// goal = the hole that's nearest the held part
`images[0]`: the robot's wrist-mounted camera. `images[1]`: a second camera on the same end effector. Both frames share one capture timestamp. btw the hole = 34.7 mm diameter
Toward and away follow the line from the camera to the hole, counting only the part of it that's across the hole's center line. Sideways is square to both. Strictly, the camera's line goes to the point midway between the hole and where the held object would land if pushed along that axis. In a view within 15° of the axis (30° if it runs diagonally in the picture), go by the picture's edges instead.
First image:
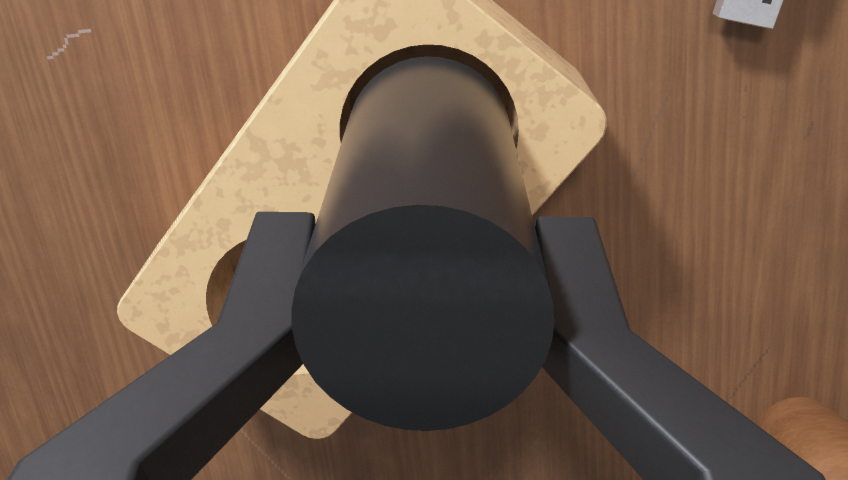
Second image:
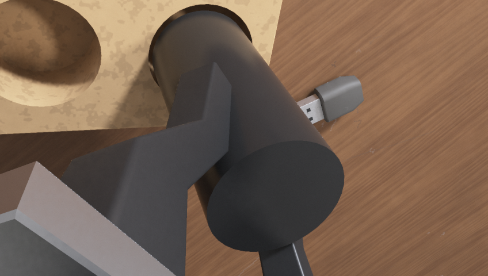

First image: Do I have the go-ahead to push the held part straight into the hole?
Yes. It's lined up and straight, so push it straight in.
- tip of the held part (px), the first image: [429, 137]
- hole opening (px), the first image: [429, 133]
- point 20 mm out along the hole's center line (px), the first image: [428, 170]
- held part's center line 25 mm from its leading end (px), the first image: [427, 185]
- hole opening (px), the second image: [202, 55]
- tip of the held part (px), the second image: [201, 57]
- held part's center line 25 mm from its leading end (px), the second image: [222, 96]
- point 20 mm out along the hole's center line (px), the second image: [219, 86]
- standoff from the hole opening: 0.3 mm
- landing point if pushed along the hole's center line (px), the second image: [200, 56]
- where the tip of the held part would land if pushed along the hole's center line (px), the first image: [429, 136]
